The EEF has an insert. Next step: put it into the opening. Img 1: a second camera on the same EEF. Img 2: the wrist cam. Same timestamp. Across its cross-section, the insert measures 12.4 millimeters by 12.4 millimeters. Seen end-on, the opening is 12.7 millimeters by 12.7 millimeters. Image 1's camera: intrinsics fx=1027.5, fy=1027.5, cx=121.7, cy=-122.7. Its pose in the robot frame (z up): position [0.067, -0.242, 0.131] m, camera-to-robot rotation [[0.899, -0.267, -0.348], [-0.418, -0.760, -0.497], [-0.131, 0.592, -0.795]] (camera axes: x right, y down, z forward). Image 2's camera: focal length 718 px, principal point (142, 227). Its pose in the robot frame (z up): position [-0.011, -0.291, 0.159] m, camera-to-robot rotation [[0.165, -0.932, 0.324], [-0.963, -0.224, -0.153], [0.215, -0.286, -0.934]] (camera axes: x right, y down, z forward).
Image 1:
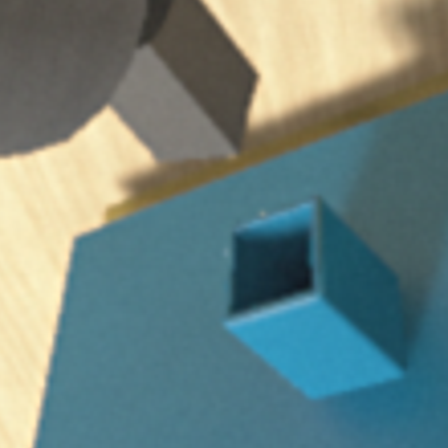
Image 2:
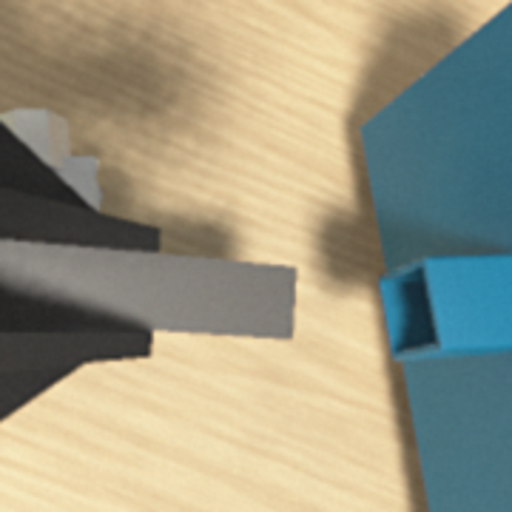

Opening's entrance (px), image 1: (270, 258)
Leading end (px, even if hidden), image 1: (211, 120)
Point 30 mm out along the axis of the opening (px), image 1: (129, 129)
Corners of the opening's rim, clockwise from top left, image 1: (234, 231), (310, 203), (312, 289), (229, 314)
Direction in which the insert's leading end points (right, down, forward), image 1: [0.54, 0.71, 0.45]
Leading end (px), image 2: (281, 302)
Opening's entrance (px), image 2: (407, 310)
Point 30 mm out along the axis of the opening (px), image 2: (242, 319)
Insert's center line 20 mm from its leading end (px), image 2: (172, 293)
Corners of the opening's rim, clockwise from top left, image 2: (381, 282), (421, 265), (436, 342), (393, 352)
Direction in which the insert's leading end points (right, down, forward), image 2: [0.98, 0.09, 0.20]
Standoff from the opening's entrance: 19.3 mm
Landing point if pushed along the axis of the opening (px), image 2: (379, 297)
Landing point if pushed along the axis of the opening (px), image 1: (294, 201)

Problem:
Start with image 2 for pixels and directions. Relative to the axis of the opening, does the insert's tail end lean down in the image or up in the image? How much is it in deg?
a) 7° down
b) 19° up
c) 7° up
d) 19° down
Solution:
c

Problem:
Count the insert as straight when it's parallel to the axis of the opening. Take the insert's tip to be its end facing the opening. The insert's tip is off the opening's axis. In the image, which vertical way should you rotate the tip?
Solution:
Up

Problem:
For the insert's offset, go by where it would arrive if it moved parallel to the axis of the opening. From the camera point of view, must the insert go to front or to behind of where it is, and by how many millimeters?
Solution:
To front, 8.2 mm

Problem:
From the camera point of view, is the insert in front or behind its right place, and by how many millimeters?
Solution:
Behind, 8.2 mm

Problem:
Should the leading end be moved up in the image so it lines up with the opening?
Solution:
No

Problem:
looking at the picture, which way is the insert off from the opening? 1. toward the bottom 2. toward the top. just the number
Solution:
2

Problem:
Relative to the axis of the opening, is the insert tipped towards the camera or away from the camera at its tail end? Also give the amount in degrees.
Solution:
1° away

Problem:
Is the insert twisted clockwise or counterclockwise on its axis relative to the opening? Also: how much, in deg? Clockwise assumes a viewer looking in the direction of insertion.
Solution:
13° clockwise

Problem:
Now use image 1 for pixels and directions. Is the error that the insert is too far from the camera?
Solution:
Yes
